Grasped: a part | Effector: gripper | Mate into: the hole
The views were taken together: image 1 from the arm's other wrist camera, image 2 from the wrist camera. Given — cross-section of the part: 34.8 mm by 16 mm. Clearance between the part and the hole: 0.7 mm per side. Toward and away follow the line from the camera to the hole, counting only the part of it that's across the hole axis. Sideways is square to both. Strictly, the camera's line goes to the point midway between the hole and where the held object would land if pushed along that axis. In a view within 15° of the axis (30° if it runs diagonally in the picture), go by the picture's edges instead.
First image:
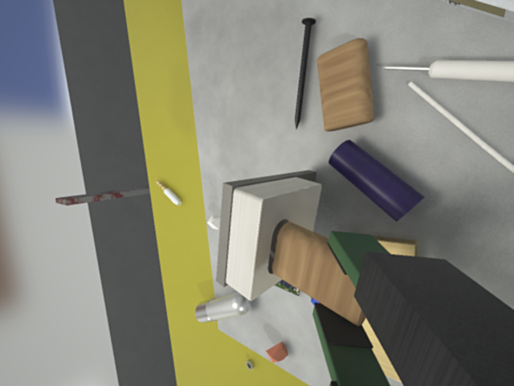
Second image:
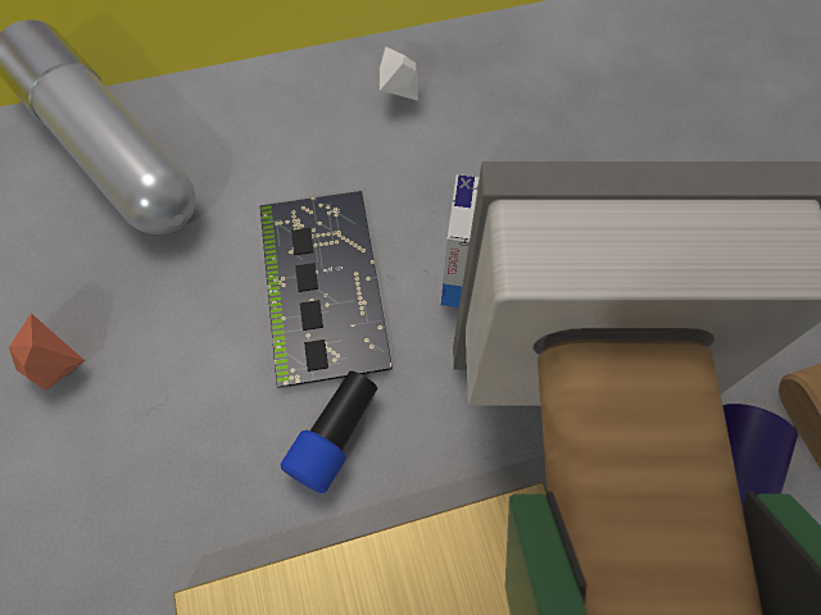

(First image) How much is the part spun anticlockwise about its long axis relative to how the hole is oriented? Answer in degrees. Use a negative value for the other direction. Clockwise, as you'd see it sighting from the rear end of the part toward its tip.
0
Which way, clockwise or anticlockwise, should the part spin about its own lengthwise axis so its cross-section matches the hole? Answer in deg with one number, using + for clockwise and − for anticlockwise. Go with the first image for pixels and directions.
0
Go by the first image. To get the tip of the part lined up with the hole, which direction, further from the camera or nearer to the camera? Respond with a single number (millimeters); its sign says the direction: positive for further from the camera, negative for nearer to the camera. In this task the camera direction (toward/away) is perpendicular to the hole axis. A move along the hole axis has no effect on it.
-0.3
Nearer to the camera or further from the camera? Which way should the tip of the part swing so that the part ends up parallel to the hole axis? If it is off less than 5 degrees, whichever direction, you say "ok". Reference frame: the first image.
ok
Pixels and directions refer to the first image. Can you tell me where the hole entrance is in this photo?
[279, 247]
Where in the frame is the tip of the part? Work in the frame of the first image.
[281, 247]
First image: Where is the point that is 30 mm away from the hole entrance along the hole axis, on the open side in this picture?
[324, 270]
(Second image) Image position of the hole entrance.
[622, 344]
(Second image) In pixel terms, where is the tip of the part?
[622, 352]
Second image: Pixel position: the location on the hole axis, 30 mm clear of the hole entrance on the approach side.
[643, 495]
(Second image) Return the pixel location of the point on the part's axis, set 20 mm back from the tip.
[635, 450]
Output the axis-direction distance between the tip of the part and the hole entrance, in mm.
1.6
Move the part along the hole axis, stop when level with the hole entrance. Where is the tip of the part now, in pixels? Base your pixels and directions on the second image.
[621, 345]
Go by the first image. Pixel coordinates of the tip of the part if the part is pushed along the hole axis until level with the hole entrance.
[279, 246]
